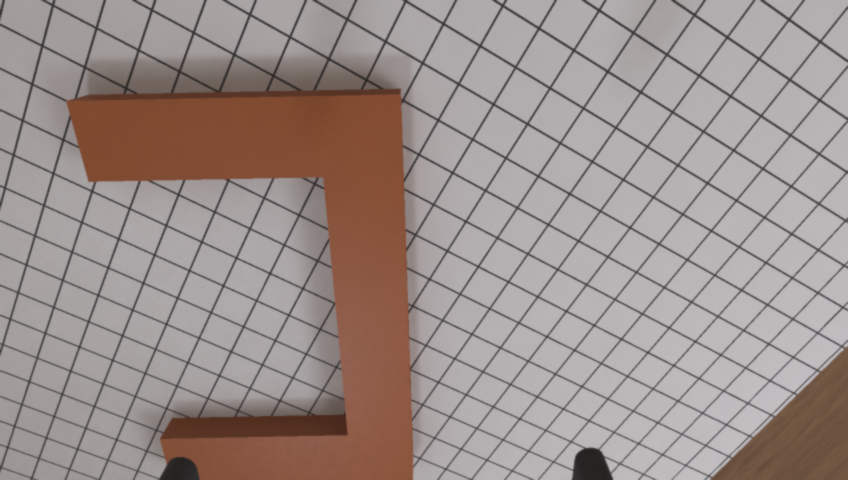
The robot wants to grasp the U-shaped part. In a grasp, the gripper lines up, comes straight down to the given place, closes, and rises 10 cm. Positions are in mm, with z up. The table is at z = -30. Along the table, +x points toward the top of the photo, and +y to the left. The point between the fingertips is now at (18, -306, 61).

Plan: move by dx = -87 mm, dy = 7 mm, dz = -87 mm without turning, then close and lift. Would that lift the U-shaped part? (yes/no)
no
